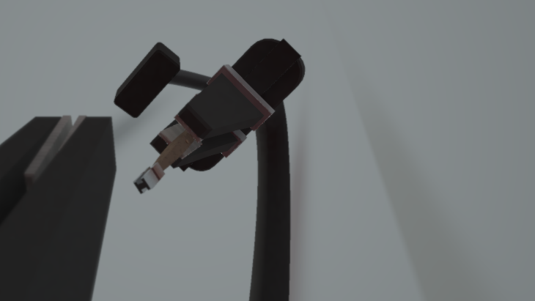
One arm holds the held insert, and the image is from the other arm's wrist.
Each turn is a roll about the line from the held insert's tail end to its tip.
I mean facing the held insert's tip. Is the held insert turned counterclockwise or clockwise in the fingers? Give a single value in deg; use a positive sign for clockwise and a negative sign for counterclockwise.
+16
